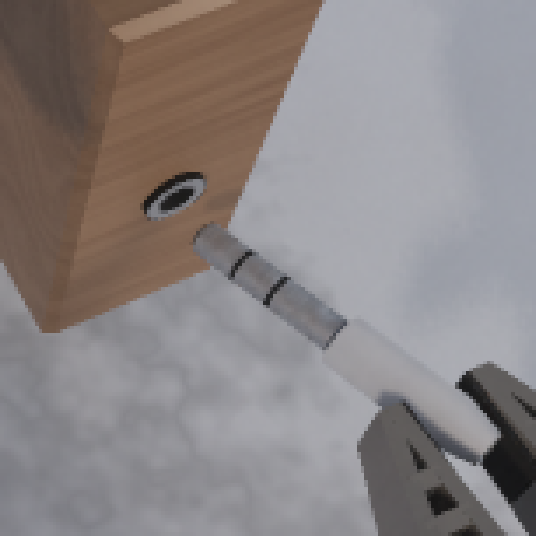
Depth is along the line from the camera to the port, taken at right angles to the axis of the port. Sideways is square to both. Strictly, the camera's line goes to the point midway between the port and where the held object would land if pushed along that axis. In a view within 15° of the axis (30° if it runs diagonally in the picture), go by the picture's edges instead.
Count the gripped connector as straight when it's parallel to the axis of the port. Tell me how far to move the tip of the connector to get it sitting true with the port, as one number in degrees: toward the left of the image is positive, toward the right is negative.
-19°

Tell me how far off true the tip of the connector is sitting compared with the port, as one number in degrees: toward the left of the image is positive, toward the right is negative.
19°

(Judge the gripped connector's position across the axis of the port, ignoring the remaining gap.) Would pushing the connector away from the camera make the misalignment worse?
Yes
